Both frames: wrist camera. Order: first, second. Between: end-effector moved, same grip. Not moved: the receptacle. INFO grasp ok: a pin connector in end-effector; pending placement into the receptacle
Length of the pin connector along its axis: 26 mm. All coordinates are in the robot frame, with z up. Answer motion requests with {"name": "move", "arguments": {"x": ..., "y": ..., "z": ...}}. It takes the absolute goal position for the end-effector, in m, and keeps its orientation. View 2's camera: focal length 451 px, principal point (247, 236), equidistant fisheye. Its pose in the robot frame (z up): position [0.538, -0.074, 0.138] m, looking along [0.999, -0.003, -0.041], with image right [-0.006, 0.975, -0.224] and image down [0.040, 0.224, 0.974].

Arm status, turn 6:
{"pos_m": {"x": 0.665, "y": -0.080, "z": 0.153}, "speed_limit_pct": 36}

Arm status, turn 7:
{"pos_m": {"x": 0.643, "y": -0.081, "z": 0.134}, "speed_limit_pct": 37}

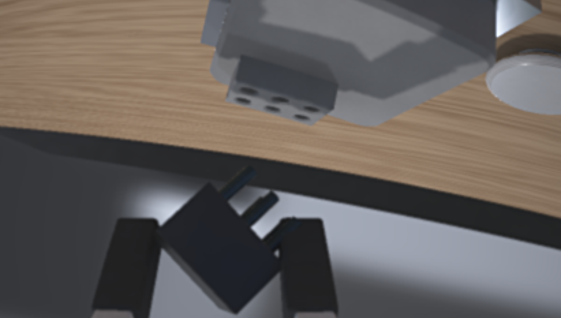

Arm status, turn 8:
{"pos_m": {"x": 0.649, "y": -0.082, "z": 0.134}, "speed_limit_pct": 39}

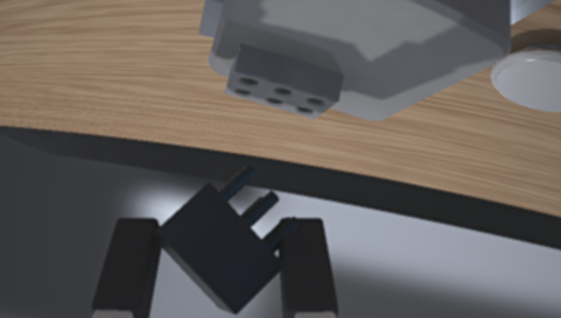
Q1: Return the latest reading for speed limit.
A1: 39%
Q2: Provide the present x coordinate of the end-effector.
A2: 0.649
